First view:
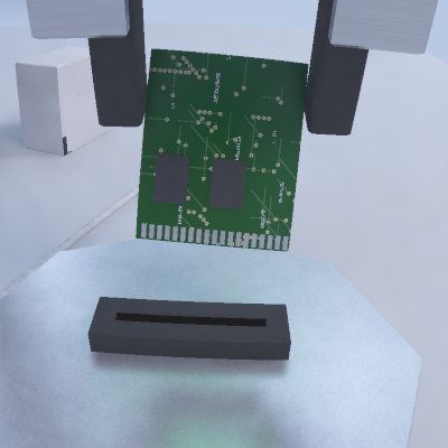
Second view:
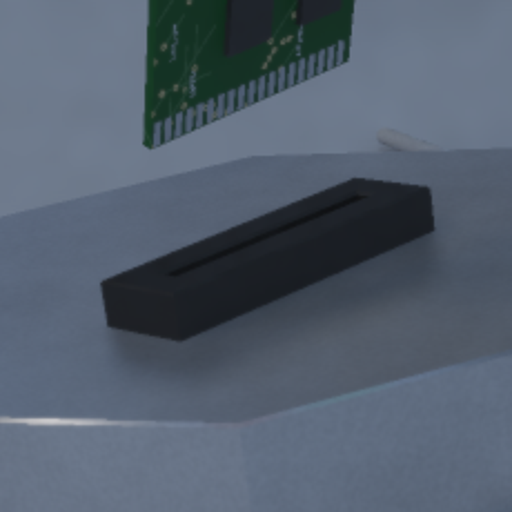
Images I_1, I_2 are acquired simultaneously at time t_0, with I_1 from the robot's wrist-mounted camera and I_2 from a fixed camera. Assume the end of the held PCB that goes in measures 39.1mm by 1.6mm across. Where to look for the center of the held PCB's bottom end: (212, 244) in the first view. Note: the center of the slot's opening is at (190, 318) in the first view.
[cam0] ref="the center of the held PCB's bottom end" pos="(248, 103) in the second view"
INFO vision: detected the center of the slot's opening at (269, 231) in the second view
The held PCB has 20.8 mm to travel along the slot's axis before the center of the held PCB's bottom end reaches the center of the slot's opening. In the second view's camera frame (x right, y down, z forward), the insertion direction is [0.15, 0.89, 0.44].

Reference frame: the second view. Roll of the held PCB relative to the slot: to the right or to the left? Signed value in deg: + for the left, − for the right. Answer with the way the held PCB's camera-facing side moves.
0
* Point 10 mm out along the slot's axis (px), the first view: (189, 289)
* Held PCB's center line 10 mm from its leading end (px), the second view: (253, 38)
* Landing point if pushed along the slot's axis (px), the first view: (210, 307)
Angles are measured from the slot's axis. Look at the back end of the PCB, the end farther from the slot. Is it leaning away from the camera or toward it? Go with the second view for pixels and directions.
Toward it
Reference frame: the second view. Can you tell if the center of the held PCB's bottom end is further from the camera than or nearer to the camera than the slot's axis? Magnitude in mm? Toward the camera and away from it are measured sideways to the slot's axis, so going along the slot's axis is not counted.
7.4 mm nearer
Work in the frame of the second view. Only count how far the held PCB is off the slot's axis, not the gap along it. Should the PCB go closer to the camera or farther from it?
Farther
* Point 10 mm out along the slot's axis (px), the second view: (260, 165)
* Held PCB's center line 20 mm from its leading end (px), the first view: (219, 166)
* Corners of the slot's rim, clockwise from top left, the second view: (160, 272), (356, 191), (372, 193), (176, 275)
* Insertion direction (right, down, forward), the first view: [-0.05, 0.88, 0.46]
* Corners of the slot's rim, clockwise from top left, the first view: (116, 311), (265, 317), (266, 325), (114, 318)
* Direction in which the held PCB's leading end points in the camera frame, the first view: [-0.10, 0.99, 0.14]
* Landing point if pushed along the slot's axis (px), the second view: (268, 246)
